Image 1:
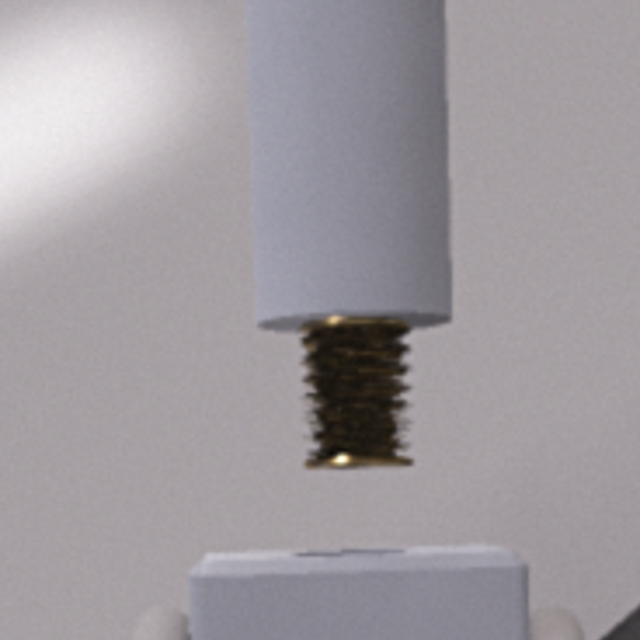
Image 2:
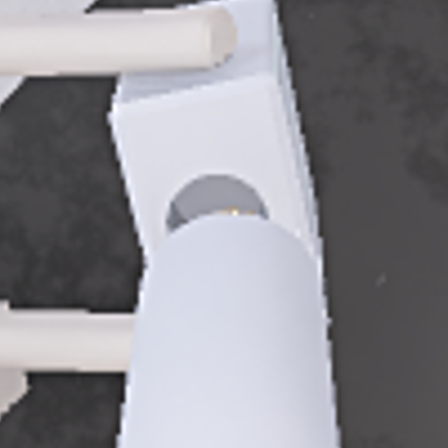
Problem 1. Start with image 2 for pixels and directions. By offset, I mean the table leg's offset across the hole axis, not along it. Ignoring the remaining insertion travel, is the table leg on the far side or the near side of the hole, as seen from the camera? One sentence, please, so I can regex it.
It is on the far side.
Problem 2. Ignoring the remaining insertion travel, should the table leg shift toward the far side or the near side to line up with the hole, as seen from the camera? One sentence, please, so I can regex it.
It should shift toward the near side.
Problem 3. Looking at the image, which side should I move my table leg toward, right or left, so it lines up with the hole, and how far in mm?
Left, 2.5 mm
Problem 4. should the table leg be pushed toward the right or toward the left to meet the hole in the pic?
toward the left
